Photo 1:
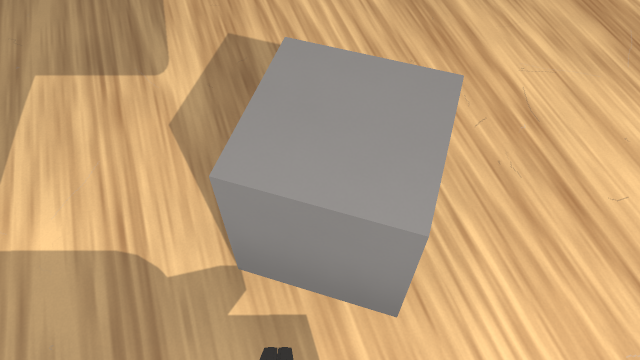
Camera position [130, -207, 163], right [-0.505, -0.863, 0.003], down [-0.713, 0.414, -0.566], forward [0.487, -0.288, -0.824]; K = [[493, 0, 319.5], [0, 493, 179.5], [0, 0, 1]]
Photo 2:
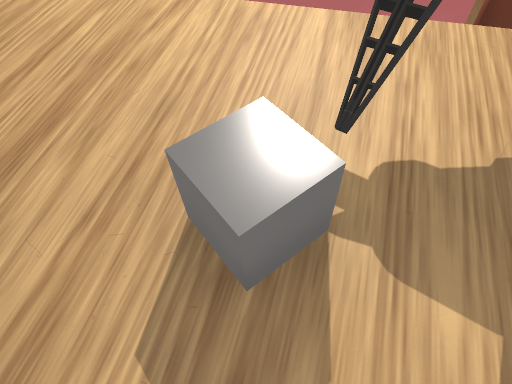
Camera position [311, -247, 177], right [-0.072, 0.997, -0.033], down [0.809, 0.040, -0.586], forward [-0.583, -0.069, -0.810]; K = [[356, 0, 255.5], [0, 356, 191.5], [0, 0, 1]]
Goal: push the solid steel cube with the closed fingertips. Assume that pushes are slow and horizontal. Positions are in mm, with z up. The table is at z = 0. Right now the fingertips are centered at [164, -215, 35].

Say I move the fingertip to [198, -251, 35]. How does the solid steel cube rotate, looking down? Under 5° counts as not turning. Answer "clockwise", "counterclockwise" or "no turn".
no turn

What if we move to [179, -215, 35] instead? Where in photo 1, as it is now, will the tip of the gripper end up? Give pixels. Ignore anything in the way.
[252, 307]

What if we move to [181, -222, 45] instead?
[267, 275]
